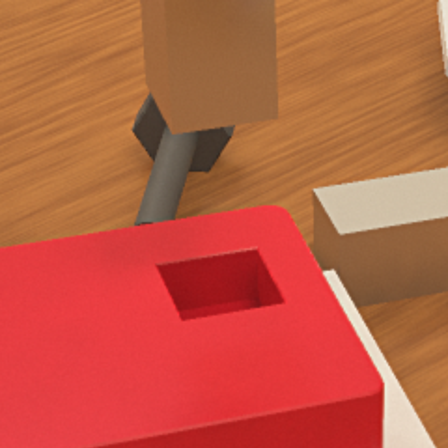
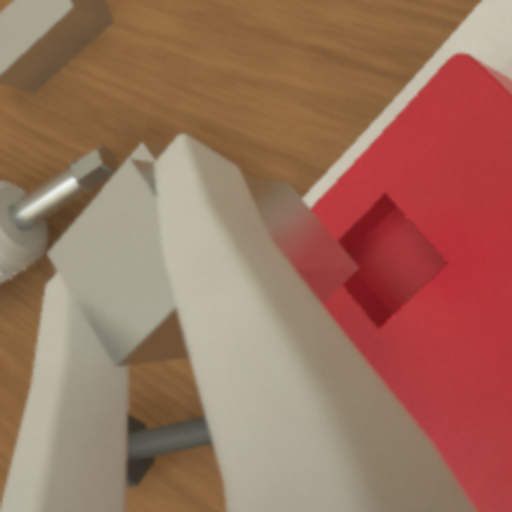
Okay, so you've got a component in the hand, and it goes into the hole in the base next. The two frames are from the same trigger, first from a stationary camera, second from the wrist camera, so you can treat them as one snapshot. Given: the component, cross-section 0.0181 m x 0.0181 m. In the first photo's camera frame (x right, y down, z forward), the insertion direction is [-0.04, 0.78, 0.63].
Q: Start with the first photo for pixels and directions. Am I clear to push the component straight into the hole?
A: Yes. It's lined up and straight, so push it straight in.
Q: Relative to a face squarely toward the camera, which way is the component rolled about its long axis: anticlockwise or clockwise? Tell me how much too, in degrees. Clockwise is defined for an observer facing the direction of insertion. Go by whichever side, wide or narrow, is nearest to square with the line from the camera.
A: anticlockwise, 14 degrees
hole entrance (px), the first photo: (220, 283)
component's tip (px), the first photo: (211, 100)
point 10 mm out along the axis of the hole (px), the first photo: (218, 235)
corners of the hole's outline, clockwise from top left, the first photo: (156, 264), (256, 247), (285, 302), (182, 320)
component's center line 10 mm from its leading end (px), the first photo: (208, 47)
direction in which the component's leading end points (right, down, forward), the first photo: [-0.04, 0.78, 0.62]
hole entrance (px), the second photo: (381, 260)
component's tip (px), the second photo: (284, 263)
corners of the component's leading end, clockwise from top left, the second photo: (288, 182), (359, 267), (279, 344), (216, 258)
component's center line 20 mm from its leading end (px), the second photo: (209, 264)
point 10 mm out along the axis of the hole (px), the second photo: (358, 261)
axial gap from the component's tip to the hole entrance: 37 mm
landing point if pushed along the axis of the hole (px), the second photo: (382, 260)
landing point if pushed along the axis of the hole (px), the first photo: (219, 283)
